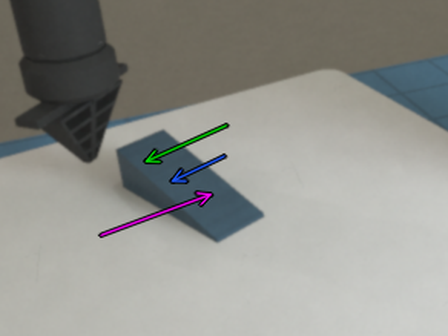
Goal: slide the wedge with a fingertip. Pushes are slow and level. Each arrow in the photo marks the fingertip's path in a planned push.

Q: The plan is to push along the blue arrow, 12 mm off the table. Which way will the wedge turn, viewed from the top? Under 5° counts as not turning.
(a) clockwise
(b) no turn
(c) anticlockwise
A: b

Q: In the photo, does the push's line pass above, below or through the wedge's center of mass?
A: Through it

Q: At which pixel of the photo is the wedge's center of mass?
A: (176, 181)

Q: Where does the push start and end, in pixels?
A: From (224, 156) to (172, 180)
